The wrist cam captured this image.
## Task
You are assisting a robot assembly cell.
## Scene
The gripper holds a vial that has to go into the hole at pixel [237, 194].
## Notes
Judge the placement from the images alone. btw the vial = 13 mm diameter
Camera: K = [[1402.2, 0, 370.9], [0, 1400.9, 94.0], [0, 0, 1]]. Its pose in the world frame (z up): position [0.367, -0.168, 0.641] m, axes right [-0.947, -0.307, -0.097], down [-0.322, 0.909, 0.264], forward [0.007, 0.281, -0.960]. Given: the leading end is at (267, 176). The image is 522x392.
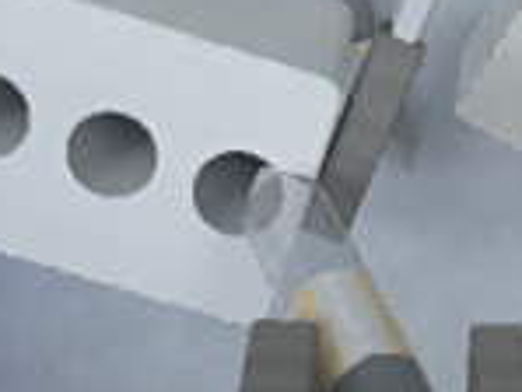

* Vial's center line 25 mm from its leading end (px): (309, 259)
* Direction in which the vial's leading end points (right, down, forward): [-0.30, -0.42, 0.86]
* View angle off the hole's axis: 22°
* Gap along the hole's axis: 13 mm
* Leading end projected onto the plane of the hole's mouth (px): (274, 149)

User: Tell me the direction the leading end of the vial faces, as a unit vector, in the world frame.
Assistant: [0.42, -0.05, -0.90]

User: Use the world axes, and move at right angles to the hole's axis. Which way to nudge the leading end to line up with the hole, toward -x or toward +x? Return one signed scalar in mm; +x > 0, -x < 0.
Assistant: 4

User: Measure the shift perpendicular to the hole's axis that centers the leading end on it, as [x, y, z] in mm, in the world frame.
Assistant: [3.6, 9.5, 0.3]

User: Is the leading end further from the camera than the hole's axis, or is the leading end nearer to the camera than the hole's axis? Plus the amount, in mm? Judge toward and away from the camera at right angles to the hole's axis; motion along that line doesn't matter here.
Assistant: 9 mm nearer

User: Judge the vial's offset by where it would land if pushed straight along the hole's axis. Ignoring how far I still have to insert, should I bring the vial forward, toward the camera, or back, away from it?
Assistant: I should bring it back.

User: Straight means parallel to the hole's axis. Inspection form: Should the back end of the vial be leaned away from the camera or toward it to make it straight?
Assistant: The back end should be leaned 3° toward the camera.

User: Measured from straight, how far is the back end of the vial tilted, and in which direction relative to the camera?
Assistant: 3°, away from the camera

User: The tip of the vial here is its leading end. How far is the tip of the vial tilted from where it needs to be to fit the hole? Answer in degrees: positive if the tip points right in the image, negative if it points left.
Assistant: -21°
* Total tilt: 21°
